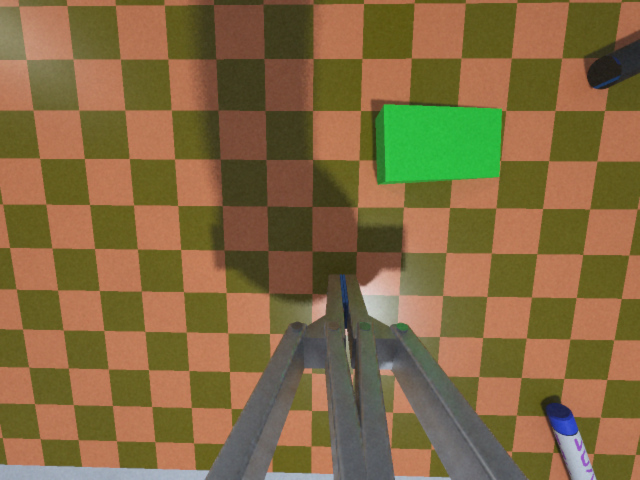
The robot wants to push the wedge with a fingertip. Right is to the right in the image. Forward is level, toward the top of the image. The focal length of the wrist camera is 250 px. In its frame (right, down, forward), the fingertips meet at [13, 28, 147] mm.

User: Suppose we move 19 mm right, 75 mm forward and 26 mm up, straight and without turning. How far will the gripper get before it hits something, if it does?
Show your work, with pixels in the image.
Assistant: Path of the gripper's tip: [341, 287] to [389, 143]
Height above the table: 11 mm to 38 mm
Nothing is in the way.
Answer: All the way

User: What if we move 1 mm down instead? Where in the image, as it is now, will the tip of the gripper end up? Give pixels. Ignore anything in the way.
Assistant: [341, 286]
